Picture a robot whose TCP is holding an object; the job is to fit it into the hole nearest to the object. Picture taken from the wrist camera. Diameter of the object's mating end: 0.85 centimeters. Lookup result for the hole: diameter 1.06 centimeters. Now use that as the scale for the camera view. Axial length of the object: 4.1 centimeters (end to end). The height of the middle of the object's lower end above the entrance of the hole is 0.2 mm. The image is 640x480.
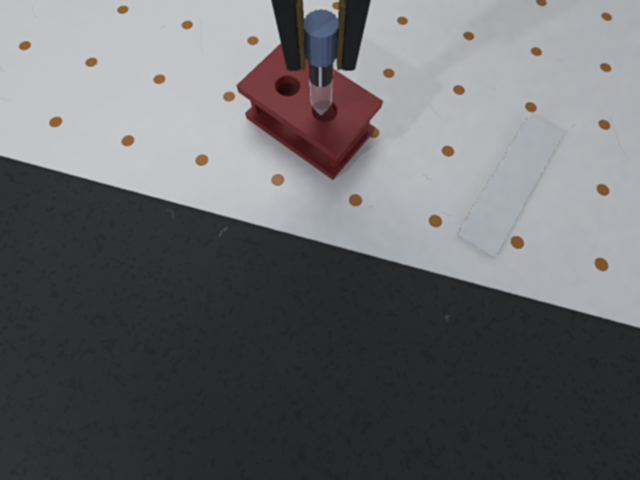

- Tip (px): (321,112)
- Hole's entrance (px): (324,110)
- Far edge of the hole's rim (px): (325,100)
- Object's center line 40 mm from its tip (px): (320,27)
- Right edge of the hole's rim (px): (337,111)
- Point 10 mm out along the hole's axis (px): (325,93)
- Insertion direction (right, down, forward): [-0.02, 0.28, 0.96]
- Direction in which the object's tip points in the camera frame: [0.00, 0.25, 0.97]
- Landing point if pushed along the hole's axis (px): (321,113)
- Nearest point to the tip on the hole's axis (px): (324,110)

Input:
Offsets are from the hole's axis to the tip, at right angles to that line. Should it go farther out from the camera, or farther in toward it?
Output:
Farther out from the camera, 1.4 mm.

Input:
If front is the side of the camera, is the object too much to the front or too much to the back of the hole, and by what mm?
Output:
Too much to the front, 1.4 mm.

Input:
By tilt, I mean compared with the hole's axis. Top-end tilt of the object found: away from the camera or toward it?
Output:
The top end is tilted 2° toward the camera.

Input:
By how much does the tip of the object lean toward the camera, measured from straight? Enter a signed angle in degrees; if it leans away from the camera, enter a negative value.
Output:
-2°

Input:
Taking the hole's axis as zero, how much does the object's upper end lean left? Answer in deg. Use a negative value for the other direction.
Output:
1
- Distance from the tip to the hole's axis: 2.0 mm
